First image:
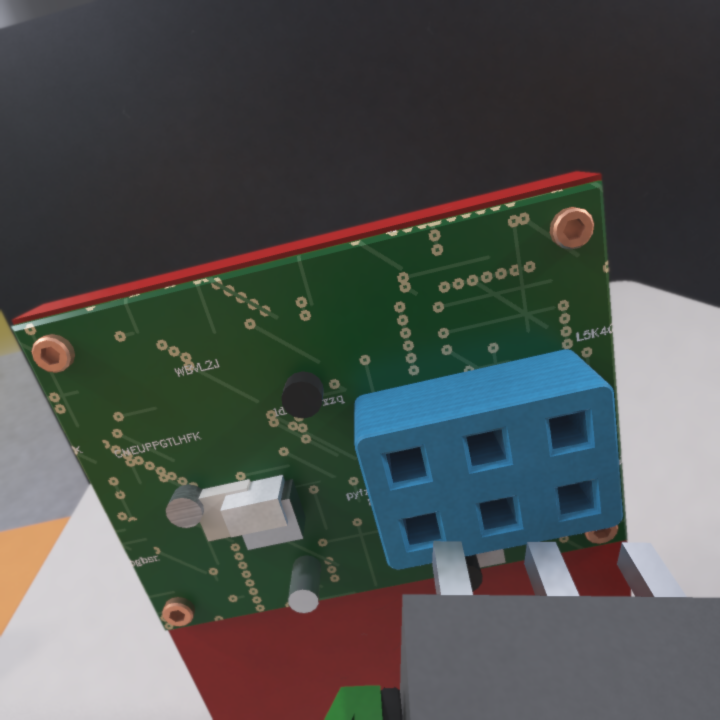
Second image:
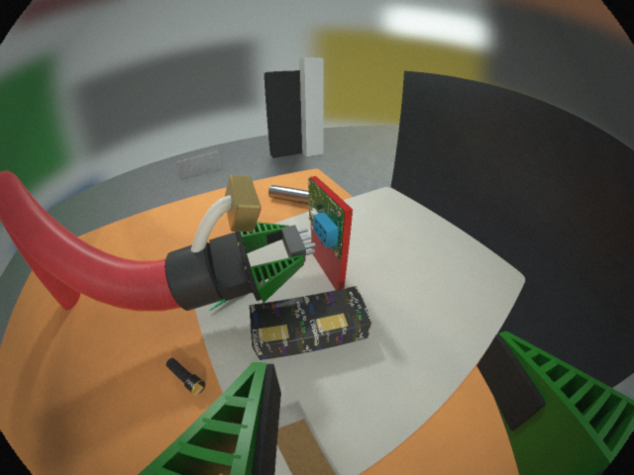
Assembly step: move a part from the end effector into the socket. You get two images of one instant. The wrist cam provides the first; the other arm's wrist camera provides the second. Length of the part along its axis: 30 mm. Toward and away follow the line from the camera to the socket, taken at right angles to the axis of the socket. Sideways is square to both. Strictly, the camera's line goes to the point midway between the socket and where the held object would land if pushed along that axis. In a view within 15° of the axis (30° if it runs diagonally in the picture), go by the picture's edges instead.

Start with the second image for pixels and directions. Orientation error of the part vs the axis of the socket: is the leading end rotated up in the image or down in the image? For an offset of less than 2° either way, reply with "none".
none
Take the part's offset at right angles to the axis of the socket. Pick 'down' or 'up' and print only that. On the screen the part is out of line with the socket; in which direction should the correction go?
up
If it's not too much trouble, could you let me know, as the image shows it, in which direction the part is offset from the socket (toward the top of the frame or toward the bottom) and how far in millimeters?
Toward the bottom of the frame, 7.3 mm
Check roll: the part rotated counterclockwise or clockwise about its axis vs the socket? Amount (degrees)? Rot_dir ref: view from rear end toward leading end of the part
13° clockwise
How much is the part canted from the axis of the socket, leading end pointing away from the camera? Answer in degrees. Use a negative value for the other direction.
-3
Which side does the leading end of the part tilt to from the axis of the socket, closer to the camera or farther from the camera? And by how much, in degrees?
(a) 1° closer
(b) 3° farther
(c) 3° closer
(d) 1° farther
c
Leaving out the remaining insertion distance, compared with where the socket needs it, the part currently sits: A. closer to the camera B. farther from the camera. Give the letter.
B
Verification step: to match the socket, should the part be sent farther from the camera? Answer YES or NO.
NO
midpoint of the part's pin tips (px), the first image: (534, 587)
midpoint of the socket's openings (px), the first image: (493, 484)
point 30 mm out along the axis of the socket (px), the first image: (569, 663)
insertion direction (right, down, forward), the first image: [-0.01, -0.37, 0.93]
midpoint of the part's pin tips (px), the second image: (310, 240)
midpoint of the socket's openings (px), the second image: (319, 231)
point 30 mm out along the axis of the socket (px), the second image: (295, 237)
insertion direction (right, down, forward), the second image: [0.91, -0.26, 0.31]
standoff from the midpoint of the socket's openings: 0.0121 m
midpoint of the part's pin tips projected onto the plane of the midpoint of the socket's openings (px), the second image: (320, 237)
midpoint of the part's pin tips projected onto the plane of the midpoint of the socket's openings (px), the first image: (509, 528)
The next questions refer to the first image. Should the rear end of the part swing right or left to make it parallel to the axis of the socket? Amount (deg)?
3° right
